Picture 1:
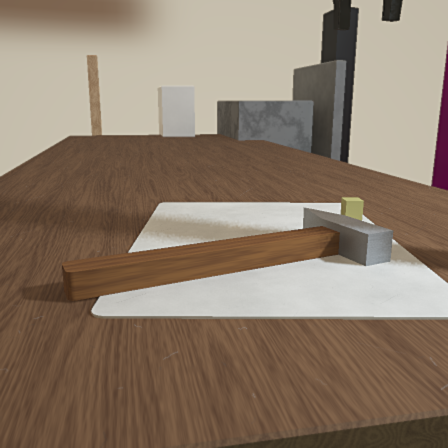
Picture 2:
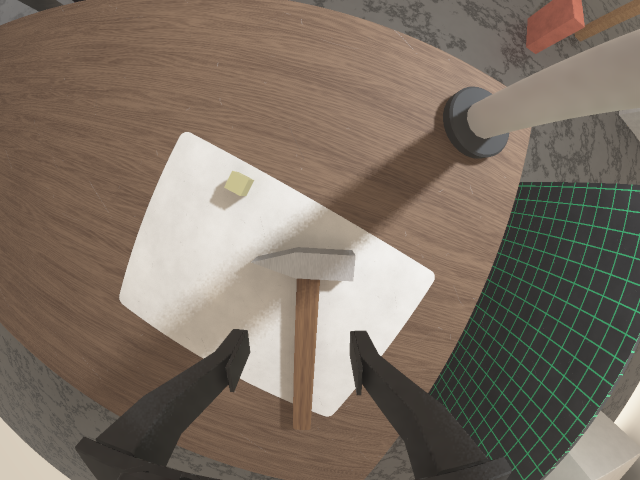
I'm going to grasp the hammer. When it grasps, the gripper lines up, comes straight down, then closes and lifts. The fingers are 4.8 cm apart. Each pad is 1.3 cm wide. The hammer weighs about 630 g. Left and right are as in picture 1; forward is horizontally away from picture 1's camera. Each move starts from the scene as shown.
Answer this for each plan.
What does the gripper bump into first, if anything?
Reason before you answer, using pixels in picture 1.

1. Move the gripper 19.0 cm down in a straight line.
Path of the gripper's tip: (364, 25) to (349, 238)
Height above the table: 20.0 cm to 1.0 cm
After 17.2 cm, a finger hits the hammer at (365, 226).
Answer: The hammer

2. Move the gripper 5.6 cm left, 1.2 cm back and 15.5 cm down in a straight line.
Path of the gripper's tip: (364, 25) to (294, 204)
Height above the table: 20.0 cm to 4.5 cm
Nothing is in the way.
Answer: Nothing

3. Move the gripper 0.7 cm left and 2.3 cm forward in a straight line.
Path of the gripper's tip: (364, 25) to (349, 29)
Height above the table: 20.0 cm to 20.0 cm
Nothing is in the way.
Answer: Nothing

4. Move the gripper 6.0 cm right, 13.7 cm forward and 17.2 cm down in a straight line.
Path of the gripper's tip: (364, 25) to (370, 193)
Height above the table: 20.0 cm to 2.8 cm
Nothing is in the way.
Answer: Nothing
